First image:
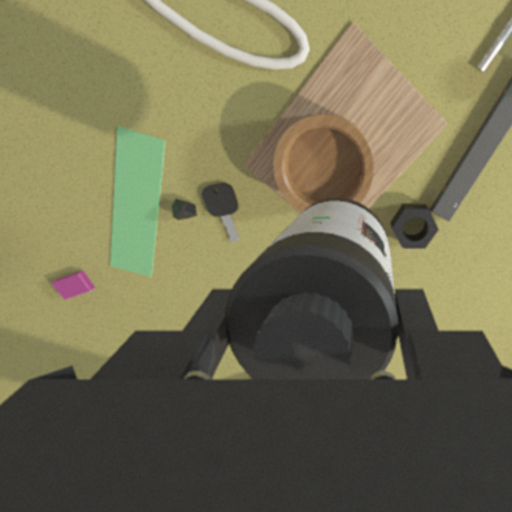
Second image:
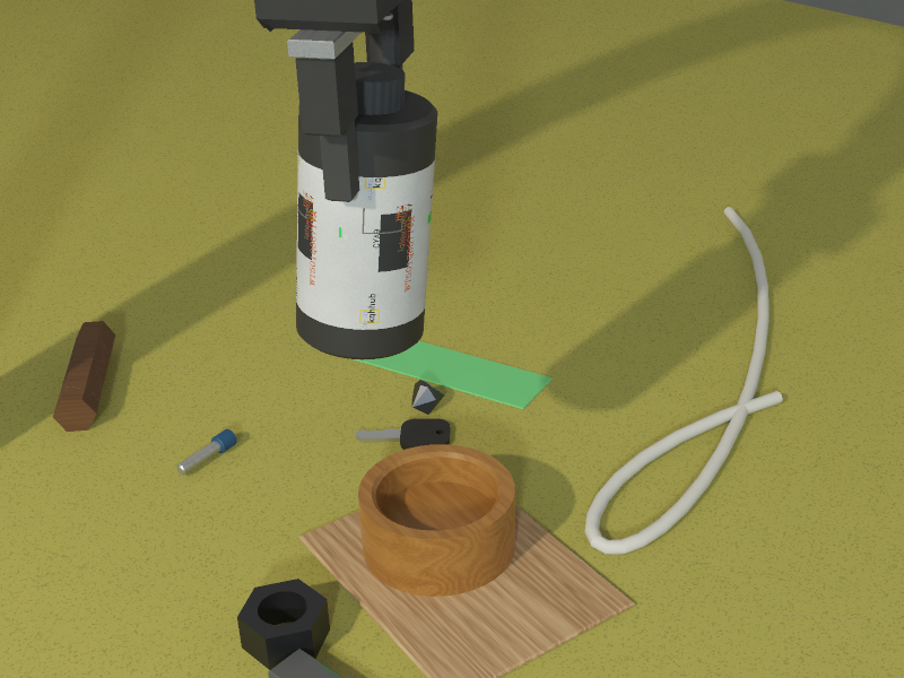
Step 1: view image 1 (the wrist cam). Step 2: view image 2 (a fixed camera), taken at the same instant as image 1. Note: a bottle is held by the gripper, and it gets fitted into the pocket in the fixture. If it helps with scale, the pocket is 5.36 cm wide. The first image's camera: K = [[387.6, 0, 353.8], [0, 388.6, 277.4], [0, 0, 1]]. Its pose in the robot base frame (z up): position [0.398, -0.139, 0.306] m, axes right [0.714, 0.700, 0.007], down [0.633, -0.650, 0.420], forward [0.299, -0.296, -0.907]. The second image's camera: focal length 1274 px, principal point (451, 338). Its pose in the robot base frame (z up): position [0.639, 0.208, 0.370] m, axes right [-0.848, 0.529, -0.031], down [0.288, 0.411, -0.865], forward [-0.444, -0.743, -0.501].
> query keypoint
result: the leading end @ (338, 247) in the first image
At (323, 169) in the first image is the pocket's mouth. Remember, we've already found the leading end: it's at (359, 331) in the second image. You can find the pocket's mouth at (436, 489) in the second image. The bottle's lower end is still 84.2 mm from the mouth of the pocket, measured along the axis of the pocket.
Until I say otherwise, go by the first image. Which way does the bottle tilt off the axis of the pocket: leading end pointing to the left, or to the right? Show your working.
Leading end at (338, 247)
50 mm back along its center line: (327, 280)
If it were straight, that would be at (335, 290)
The difference has a component of 7.3 px to the left
At about 2.52 px/mm, that's 7.3 / 2.52 = 2.9 mm
Its back end leans asin(2.9 / 50) = 3° that way, so its leading end points to the right
Final answer: Right

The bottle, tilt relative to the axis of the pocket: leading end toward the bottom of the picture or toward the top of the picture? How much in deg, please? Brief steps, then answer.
Leading end at (338, 247)
50 mm back along its center line: (327, 280)
If it were straight, that would be at (335, 290)
The difference has a component of 10.0 px toward the top of the picture
At about 2.27 px/mm, that's 10.0 / 2.27 = 4.4 mm
Its back end leans asin(4.4 / 50) = 5° that way, so its leading end points toward the bottom of the picture
Final answer: Down, 5°

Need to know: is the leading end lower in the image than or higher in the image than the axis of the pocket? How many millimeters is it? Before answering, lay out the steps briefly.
Leading end at (338, 247), pocket at (323, 169)
Gap along the axis ≈ 84.2 mm
Pushed straight in, it lands at (342, 205)
Its miss has a component of 36.5 px toward the bottom of the picture
Scale that way ≈ 1.44 px/mm
Offset = 36.5 / 1.44 = 25.3 mm
Final answer: Lower, 25.3 mm

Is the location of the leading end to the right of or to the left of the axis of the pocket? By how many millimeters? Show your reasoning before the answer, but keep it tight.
Leading end at (338, 247), pocket at (323, 169)
Gap along the axis ≈ 84.2 mm
Pushed straight in, it lands at (342, 205)
Its miss has a component of 17.6 px to the right
Scale that way ≈ 1.43 px/mm
Offset = 17.6 / 1.43 = 12.3 mm
Final answer: Right, 12.3 mm
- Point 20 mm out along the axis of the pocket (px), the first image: (321, 174)
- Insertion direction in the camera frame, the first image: [-0.01, -0.42, 0.91]
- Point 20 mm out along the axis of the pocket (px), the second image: (434, 451)
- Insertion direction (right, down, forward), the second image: [0.03, 0.86, 0.50]
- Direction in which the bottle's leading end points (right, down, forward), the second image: [-0.07, 0.88, 0.47]
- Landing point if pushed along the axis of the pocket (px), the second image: (373, 499)
